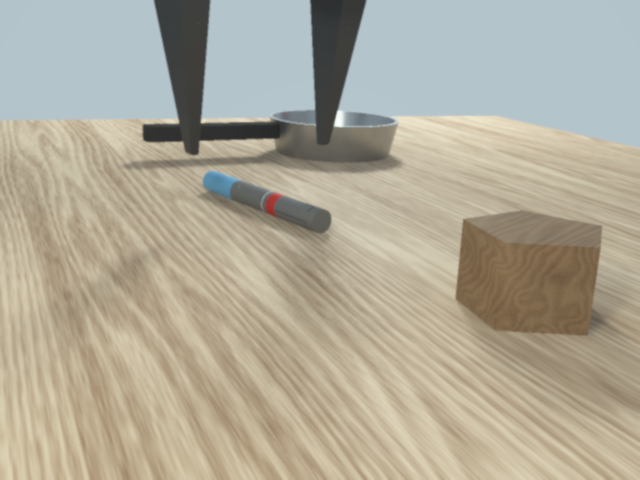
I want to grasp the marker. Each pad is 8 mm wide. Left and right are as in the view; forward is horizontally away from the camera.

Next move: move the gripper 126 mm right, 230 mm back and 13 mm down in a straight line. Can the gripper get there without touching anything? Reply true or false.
false
